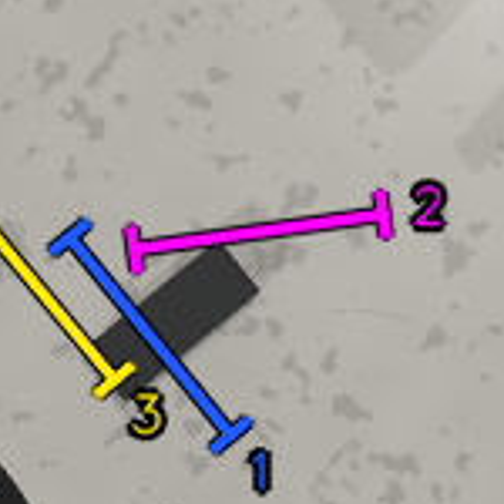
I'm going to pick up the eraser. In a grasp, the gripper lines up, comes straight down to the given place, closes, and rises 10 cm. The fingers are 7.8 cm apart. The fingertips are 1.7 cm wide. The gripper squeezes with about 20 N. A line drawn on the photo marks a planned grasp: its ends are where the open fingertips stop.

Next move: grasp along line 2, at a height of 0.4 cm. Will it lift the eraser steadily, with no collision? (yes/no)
no
